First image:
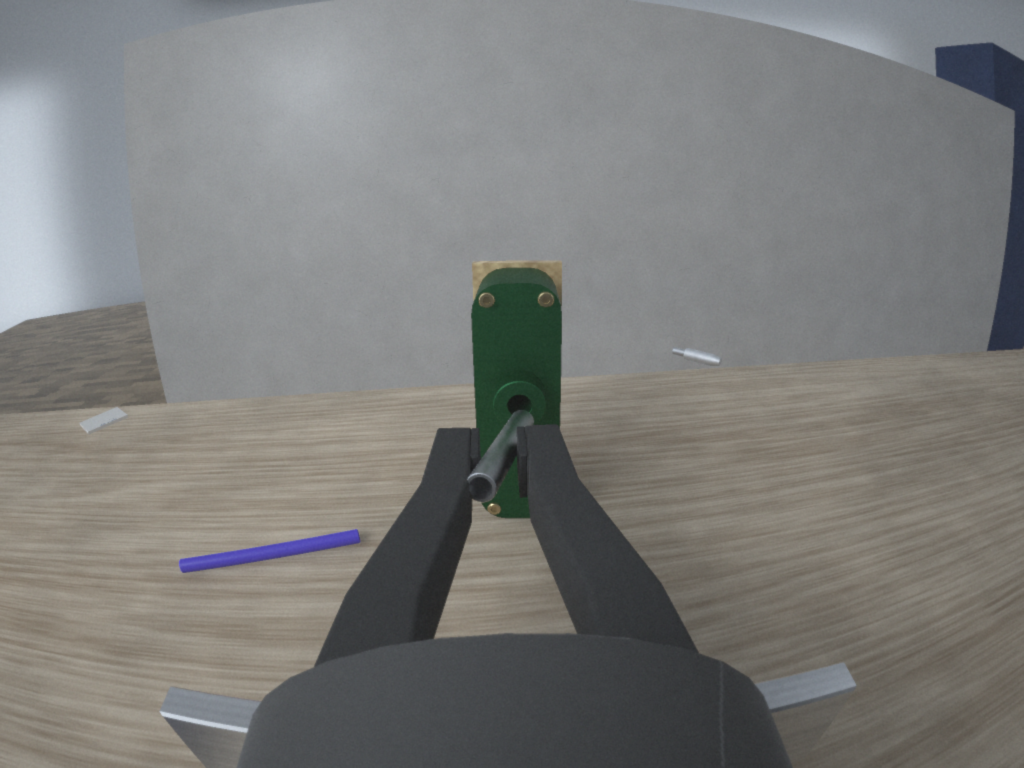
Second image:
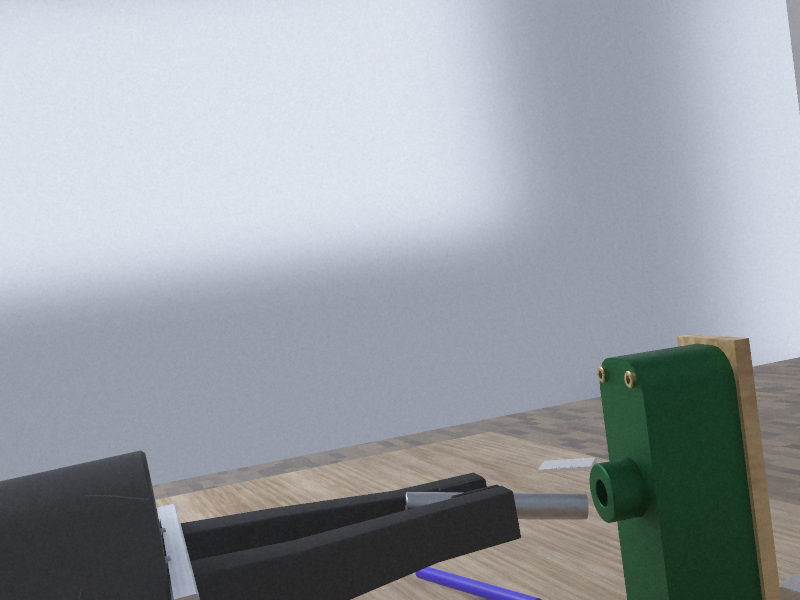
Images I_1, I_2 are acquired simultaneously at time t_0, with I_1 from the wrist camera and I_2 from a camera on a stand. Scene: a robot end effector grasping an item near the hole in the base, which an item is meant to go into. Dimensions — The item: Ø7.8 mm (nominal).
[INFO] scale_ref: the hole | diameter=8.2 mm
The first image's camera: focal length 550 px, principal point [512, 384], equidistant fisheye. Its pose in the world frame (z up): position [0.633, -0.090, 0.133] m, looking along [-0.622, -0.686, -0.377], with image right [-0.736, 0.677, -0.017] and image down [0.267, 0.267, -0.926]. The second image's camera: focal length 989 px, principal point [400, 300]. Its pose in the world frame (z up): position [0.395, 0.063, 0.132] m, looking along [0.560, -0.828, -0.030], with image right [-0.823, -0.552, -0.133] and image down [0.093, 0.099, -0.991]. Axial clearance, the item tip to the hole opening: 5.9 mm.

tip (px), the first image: [522, 421]
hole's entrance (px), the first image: [519, 406]
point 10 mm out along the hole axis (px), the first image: [519, 419]
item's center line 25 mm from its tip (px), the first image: [506, 446]
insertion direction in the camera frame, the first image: [0.02, -0.38, 0.93]
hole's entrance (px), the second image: [601, 493]
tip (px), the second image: [585, 506]
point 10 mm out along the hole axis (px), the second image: [570, 499]
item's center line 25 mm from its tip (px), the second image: [503, 505]
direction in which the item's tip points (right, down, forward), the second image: [1.00, 0.02, 0.04]
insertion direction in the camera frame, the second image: [0.97, -0.14, 0.21]
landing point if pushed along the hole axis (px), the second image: [603, 503]
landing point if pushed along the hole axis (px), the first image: [522, 413]
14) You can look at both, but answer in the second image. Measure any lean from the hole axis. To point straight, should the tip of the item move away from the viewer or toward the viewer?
away
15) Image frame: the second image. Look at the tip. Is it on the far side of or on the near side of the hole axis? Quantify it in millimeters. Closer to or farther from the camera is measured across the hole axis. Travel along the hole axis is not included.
0.1 mm to the near side
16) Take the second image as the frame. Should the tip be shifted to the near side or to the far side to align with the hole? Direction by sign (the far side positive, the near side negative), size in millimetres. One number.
0.1
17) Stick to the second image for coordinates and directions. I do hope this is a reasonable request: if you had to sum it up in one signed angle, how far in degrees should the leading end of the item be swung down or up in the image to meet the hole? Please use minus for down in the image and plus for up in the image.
+11°
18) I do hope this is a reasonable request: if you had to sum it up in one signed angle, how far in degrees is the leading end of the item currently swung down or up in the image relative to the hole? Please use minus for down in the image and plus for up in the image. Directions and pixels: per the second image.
-11°
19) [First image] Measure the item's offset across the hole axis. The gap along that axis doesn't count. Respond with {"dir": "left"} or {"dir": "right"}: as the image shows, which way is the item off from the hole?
{"dir": "right"}
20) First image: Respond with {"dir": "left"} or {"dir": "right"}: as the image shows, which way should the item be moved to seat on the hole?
{"dir": "left"}
